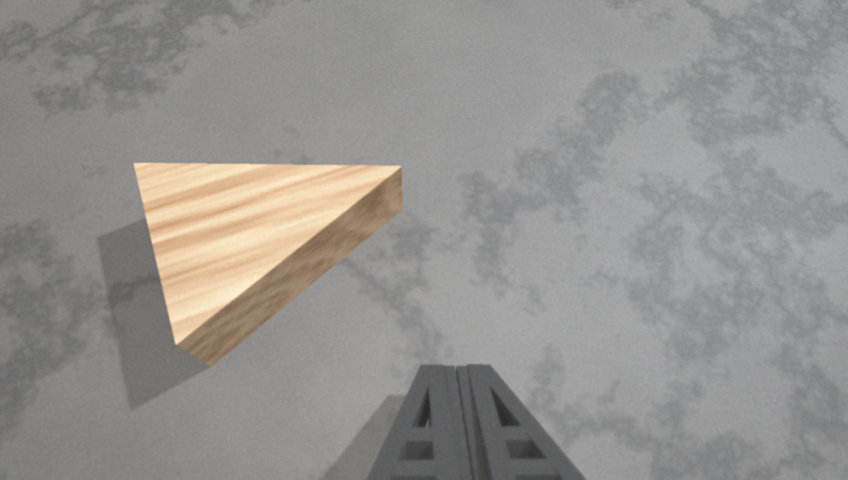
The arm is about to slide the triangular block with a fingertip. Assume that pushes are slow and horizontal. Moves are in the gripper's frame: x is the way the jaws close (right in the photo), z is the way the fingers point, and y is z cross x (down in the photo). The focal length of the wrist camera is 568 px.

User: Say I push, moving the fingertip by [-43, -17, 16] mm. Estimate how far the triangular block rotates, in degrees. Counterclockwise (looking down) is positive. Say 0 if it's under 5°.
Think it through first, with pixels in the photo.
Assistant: The push goes from [455, 378] to [252, 268].
In the photo, it goes mostly left.
The center of mass is at [253, 239]. Projected to the push's height, it's at [255, 243].
The push's line passes below the center of mass.
Pushing left, below the center of mass, turns it clockwise.
Answer: -28
